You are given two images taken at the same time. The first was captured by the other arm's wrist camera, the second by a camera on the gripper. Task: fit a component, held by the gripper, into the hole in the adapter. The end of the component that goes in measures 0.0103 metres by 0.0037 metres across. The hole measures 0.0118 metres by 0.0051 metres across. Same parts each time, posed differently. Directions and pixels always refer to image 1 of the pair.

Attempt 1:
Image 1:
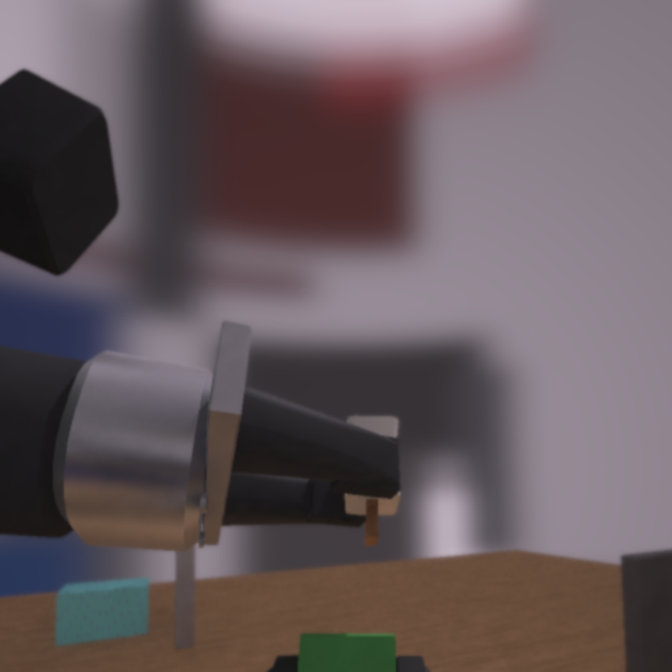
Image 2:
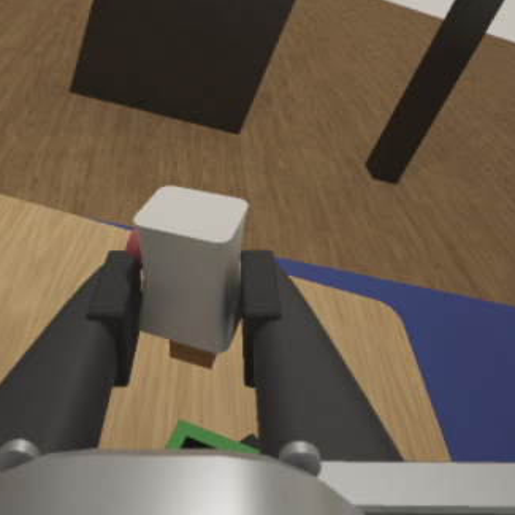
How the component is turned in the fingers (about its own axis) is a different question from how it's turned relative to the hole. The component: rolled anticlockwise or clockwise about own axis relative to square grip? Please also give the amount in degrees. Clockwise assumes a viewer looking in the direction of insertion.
Clockwise, 18 degrees

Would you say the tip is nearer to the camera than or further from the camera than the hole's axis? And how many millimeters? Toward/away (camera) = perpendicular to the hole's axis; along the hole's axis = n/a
Further, 2.1 mm

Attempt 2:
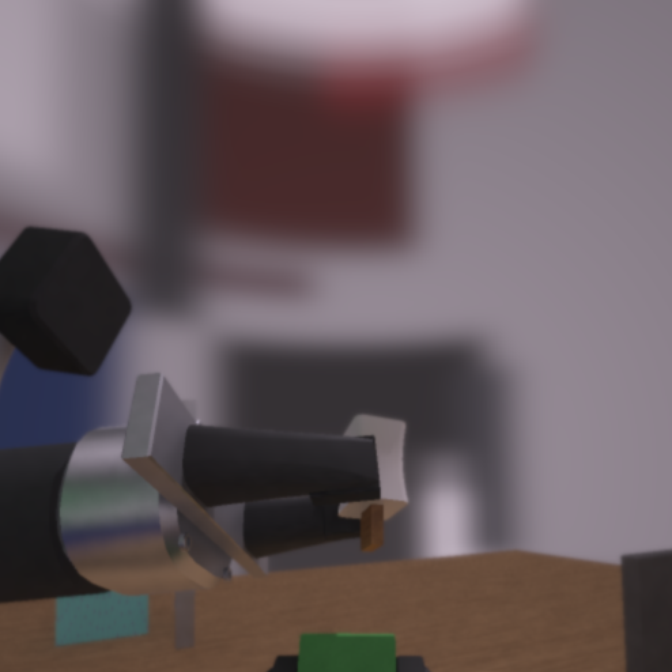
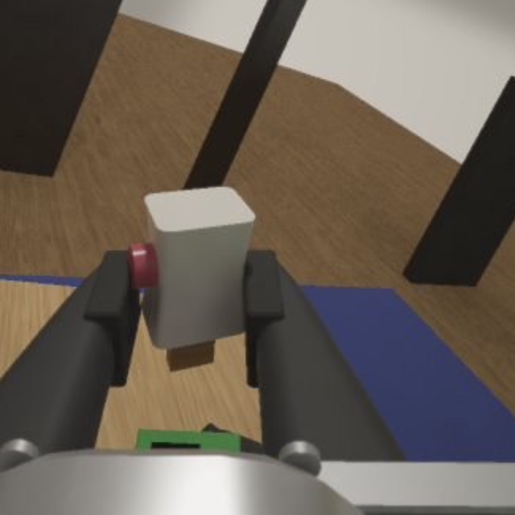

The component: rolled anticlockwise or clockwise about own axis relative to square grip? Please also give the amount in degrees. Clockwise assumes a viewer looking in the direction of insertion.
Anticlockwise, 21 degrees

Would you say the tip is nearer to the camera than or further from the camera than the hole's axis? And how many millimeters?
Nearer, 3.0 mm

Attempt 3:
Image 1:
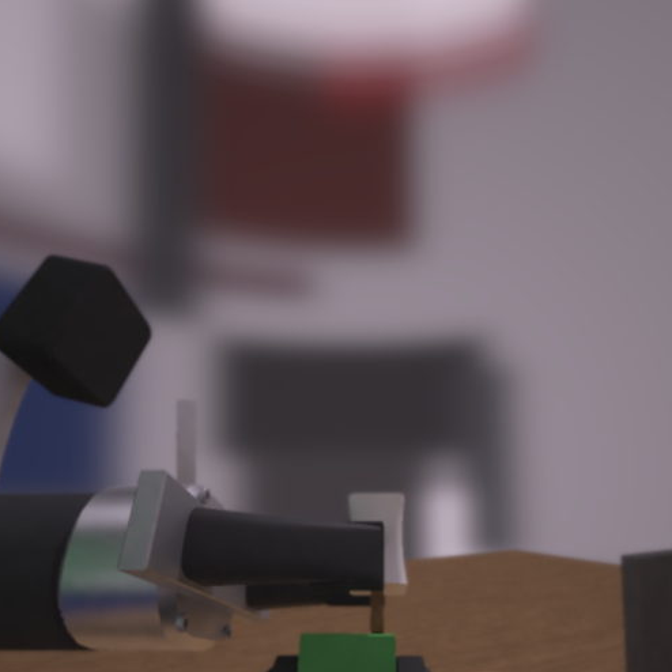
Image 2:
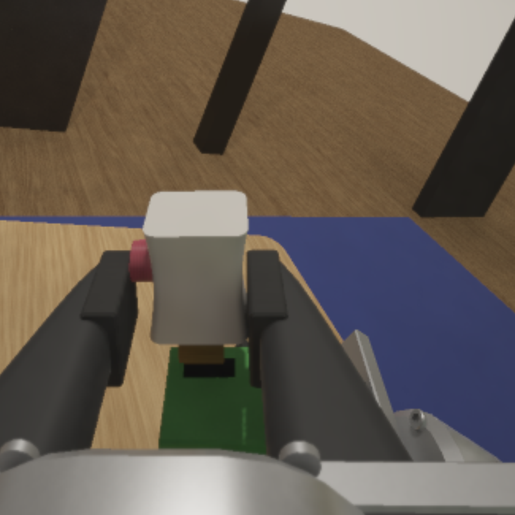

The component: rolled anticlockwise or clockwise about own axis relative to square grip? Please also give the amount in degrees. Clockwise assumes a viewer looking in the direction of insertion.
0 degrees

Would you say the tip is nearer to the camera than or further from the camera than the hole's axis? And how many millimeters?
Further, 1.7 mm
